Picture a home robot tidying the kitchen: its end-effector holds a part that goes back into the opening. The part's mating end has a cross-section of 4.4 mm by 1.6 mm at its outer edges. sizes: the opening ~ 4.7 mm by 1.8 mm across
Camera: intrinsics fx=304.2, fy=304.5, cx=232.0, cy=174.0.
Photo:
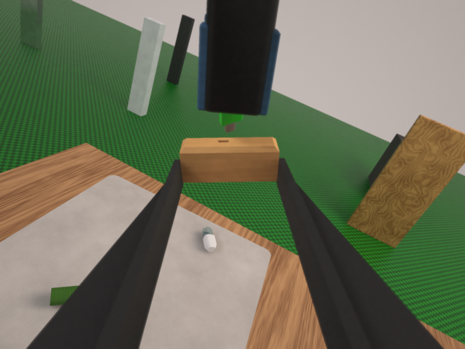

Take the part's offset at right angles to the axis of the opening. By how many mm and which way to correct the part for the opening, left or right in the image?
2.9 mm left
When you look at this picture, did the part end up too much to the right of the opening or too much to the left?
right
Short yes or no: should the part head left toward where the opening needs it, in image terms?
Yes
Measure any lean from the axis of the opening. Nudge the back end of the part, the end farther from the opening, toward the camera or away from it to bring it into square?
Away from it
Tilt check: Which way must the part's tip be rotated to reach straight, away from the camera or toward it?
The tip must be rotated 30° toward the camera.
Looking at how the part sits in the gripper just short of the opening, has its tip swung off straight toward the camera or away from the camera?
Its tip has swung 30° away from the camera.
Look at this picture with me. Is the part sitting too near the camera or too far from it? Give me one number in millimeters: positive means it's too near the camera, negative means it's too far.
-1.9 mm
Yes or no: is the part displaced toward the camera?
No
